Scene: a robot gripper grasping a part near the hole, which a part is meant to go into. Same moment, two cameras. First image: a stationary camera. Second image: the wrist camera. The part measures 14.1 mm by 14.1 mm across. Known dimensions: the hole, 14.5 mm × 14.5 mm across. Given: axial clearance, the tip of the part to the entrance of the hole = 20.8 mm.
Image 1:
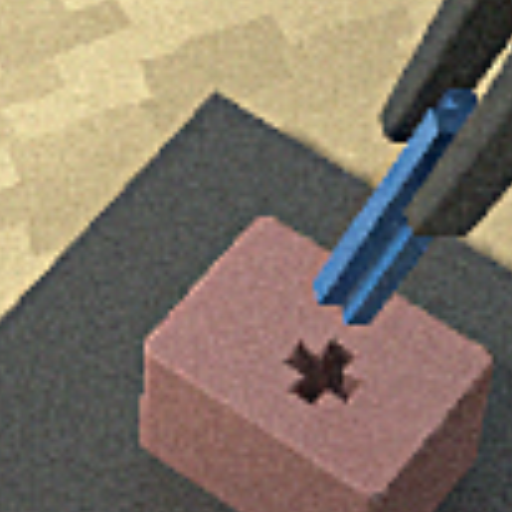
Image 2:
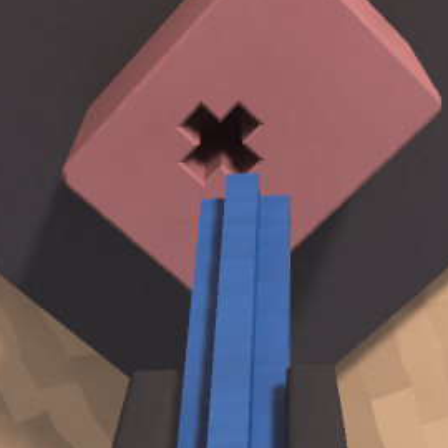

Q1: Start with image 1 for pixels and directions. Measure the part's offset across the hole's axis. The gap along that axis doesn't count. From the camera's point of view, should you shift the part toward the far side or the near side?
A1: The near side
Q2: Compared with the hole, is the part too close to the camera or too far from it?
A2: Too far
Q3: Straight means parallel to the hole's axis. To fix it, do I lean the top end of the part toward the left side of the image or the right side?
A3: Left side
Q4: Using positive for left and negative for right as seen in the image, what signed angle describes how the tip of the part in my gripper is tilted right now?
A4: 17°
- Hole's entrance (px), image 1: (324, 371)
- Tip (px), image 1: (349, 293)
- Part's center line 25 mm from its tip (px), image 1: (397, 225)
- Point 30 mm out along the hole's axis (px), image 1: (334, 288)
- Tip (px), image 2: (246, 209)
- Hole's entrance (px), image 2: (220, 144)
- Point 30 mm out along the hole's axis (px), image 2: (218, 206)
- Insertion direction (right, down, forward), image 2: [0.03, -0.51, 0.86]
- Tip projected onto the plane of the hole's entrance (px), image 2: (245, 166)
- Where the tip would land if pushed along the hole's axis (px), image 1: (342, 350)
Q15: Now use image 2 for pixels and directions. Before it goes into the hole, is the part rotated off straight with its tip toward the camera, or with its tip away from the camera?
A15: It's rotated with its tip toward the camera.
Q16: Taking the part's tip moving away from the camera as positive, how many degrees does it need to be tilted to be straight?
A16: 17°
